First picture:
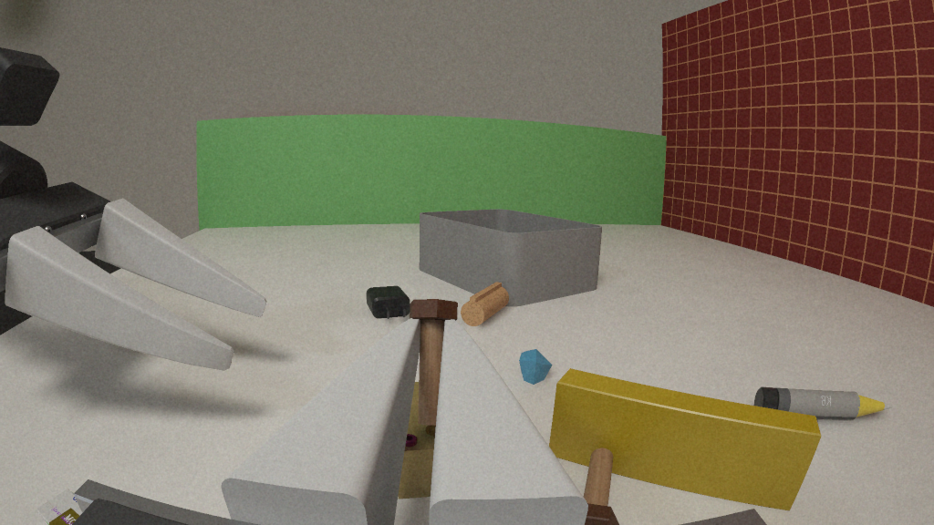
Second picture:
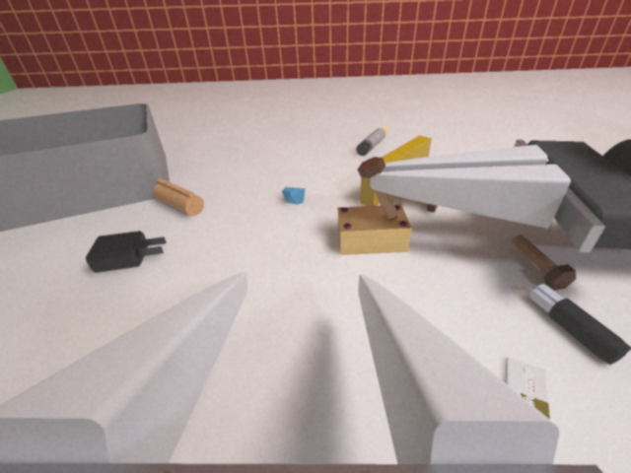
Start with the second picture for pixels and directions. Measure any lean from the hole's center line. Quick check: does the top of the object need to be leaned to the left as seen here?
No.

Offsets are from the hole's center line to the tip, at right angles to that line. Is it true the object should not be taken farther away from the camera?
No

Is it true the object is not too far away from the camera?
Yes
